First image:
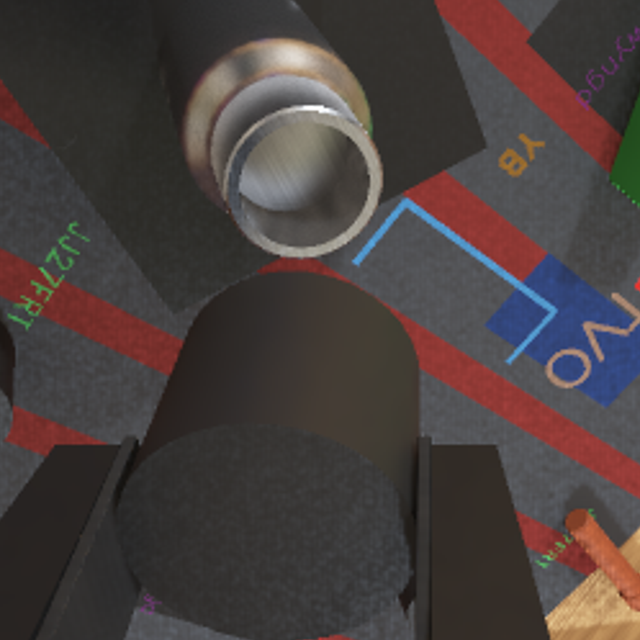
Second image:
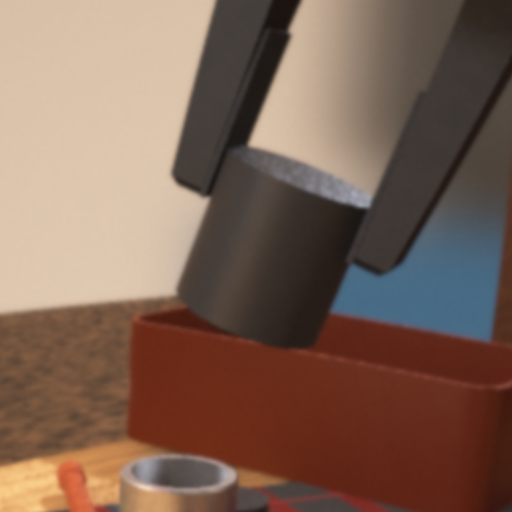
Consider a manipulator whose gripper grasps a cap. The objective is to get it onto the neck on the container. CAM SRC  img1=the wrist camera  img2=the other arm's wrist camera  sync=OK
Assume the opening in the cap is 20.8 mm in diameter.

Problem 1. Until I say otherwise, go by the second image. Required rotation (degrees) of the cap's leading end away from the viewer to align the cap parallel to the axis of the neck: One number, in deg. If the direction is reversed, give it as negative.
-8
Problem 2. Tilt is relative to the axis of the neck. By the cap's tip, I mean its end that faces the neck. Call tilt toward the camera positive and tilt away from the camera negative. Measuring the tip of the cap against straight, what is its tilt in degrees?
-8°
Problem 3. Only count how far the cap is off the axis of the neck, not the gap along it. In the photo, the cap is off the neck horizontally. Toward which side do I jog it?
The left side
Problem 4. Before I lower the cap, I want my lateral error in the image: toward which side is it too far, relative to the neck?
The right.
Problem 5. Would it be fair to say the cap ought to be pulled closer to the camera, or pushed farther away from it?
pulled
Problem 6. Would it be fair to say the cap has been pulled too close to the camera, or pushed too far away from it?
pushed
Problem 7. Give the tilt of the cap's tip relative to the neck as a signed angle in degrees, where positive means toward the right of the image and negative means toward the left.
-16°
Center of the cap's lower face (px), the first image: [302, 376]
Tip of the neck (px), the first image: [305, 187]
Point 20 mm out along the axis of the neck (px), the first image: [347, 266]
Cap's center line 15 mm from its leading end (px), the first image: [283, 469]
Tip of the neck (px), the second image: [179, 472]
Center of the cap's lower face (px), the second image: [246, 315]
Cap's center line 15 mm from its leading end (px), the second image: [280, 230]
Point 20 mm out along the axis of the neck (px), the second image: [186, 350]
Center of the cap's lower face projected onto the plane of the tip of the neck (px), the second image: [235, 463]
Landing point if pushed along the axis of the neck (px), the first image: [259, 262]
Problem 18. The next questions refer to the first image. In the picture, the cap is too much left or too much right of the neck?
Too much left
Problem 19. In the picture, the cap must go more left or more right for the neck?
More right
